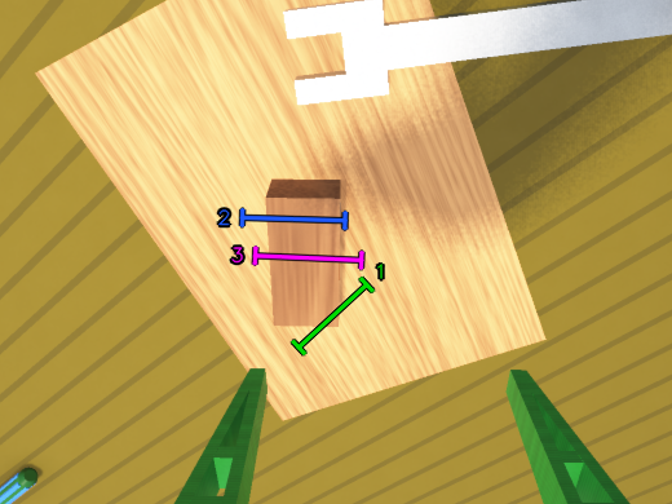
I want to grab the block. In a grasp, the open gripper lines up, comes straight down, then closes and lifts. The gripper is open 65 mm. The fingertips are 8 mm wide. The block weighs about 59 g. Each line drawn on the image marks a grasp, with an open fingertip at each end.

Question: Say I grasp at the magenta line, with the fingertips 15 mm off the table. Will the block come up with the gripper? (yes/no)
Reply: yes
